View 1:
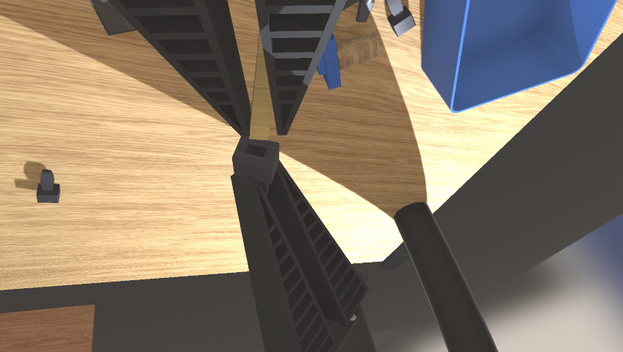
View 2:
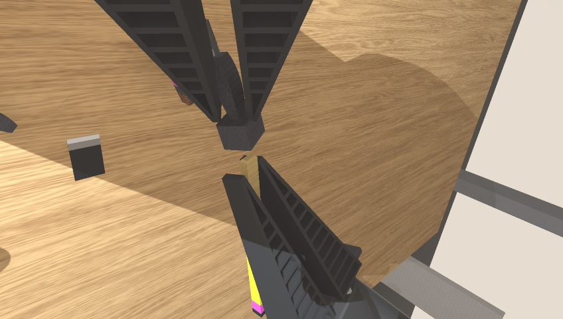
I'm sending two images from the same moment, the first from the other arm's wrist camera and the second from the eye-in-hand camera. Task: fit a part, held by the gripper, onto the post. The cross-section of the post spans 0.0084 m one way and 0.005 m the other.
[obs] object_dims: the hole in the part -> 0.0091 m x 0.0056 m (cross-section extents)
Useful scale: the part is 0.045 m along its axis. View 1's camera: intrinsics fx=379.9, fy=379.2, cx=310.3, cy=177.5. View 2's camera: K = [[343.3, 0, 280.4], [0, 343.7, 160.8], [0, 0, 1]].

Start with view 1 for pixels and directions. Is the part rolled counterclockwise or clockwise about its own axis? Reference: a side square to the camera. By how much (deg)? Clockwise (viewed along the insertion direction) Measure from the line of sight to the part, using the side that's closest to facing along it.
19.6 degrees counterclockwise
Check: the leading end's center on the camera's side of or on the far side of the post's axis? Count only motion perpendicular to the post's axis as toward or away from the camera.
Far side
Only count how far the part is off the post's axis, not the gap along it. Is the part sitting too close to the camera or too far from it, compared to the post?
Too far
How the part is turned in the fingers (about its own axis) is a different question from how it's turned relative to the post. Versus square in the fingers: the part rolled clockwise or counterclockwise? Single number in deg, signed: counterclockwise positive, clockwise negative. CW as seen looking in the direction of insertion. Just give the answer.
-22.2
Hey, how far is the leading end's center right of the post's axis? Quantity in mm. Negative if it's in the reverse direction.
-0.3
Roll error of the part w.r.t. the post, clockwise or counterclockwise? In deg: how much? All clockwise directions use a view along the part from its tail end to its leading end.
17.3 degrees counterclockwise
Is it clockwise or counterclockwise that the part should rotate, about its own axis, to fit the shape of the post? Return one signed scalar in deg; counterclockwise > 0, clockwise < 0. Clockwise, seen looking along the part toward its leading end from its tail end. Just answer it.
-17.3
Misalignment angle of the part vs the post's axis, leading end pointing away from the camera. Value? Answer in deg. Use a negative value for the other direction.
-7.1
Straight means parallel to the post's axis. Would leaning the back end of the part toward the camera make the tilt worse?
No
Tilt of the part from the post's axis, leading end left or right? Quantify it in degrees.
6.2 degrees left
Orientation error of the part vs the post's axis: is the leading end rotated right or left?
Left
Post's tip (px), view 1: [258, 137]
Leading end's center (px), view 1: [256, 150]
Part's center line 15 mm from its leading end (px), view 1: [257, 168]
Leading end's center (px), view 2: [245, 139]
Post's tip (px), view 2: [248, 157]
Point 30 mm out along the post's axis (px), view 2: [243, 104]
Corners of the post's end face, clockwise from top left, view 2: [242, 159], [250, 153], [254, 155], [246, 160]
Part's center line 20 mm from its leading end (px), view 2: [234, 104]
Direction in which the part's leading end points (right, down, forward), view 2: [0.19, 0.80, 0.57]
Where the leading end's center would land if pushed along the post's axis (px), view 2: [246, 156]
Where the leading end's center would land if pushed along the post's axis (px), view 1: [258, 135]
